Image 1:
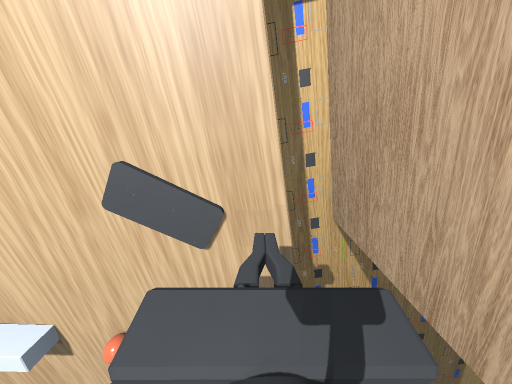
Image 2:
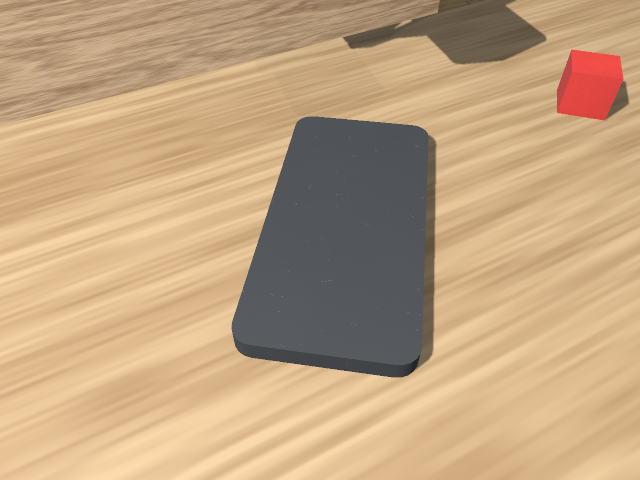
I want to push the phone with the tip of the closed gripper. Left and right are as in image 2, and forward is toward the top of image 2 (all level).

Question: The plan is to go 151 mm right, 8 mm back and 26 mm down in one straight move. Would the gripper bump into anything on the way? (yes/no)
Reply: no
